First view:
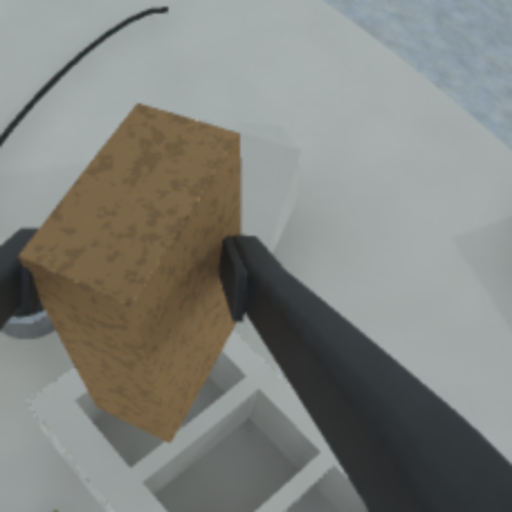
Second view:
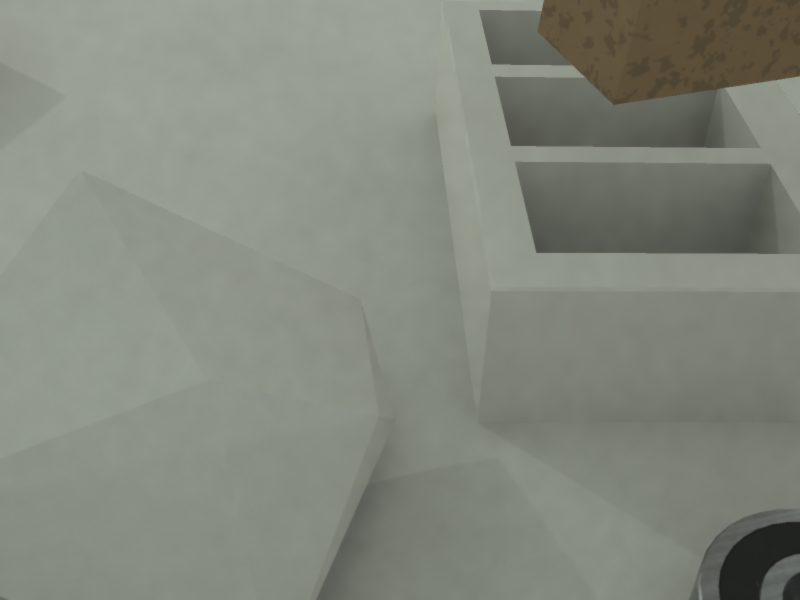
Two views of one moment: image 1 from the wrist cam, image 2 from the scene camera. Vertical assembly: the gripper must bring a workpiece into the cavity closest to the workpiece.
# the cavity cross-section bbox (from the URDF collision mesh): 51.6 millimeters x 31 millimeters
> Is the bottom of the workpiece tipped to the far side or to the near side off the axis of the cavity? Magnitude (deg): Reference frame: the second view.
Far side, 2 degrees
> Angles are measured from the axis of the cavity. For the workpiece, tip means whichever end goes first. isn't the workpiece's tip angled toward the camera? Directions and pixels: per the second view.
no
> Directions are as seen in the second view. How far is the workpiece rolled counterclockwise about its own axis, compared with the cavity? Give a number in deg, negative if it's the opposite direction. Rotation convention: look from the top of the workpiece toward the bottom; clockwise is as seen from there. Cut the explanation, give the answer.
22
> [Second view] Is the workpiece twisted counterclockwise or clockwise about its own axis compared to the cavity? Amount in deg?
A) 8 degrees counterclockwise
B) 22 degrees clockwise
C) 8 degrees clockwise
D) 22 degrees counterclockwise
D
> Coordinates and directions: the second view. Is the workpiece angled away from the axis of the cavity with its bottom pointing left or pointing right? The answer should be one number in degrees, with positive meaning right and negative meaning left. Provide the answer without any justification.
-5
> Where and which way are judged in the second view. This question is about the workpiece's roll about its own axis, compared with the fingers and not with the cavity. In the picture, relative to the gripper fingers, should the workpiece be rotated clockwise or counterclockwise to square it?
It should be rotated counterclockwise.
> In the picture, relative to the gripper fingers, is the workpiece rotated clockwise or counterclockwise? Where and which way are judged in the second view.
It's rotated clockwise.
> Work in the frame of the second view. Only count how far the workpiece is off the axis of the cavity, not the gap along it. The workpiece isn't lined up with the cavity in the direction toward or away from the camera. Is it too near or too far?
Too far
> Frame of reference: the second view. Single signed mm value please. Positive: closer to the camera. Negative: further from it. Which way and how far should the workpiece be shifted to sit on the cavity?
4
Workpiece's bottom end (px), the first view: [170, 361]
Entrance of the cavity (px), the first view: [161, 388]
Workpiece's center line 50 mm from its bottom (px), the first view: [151, 271]
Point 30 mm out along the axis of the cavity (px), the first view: [160, 351]
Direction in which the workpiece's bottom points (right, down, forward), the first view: [0.11, 0.55, 0.83]
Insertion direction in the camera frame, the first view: [0.02, 0.56, 0.83]
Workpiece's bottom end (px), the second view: [684, 52]
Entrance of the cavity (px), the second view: [661, 205]
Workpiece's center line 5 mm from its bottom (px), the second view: [692, 26]
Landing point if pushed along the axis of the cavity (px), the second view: [654, 193]
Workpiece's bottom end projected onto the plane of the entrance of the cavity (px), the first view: [169, 397]
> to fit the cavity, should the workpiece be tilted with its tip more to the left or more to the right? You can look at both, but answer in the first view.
left
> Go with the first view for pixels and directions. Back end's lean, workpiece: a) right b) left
b
